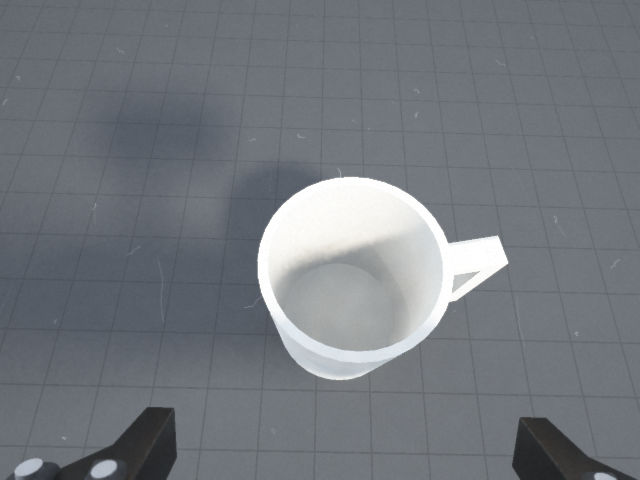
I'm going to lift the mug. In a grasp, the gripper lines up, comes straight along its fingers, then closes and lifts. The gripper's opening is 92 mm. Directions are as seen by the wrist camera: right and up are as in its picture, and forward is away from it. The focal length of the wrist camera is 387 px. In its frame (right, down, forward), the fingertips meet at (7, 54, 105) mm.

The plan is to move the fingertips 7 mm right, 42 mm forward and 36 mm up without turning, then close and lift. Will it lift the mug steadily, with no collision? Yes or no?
Yes
